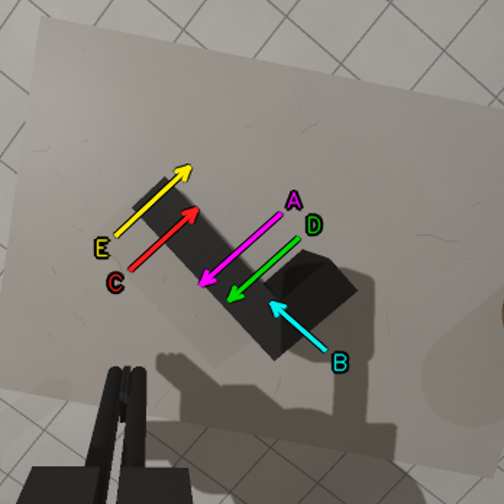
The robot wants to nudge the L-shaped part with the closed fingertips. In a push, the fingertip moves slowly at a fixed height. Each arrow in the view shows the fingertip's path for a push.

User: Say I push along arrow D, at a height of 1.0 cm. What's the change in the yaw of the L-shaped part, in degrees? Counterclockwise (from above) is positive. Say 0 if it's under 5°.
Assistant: -23
